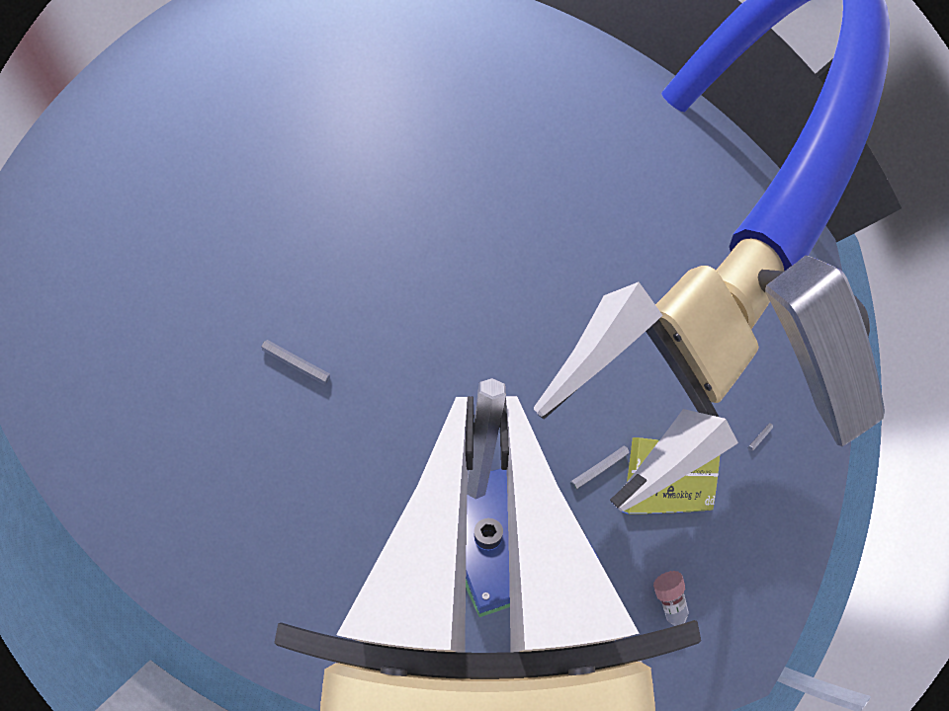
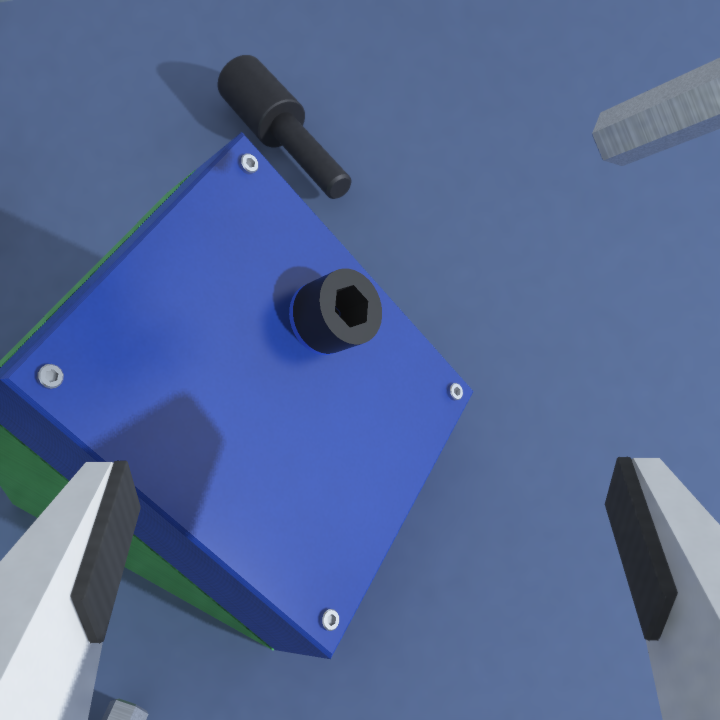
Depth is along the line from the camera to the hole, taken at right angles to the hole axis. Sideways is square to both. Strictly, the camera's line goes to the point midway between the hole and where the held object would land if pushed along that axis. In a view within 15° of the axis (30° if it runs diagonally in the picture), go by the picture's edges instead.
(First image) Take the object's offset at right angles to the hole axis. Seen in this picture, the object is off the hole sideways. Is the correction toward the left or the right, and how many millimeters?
Toward the right, 6.4 mm

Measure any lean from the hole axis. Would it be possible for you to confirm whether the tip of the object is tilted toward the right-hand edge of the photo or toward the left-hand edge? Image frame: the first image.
It is tilted toward the left-hand edge.

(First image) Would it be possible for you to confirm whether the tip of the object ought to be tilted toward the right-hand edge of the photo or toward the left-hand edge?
It ought to be tilted toward the right-hand edge.

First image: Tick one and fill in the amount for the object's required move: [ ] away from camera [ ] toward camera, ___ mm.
Away from camera, 8.1 mm

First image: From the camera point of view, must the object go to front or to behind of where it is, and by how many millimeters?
To behind, 8.1 mm

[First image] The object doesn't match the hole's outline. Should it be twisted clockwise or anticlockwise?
anticlockwise

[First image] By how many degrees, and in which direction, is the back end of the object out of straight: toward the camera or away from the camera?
2.1°, away from the camera

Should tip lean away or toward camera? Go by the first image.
away
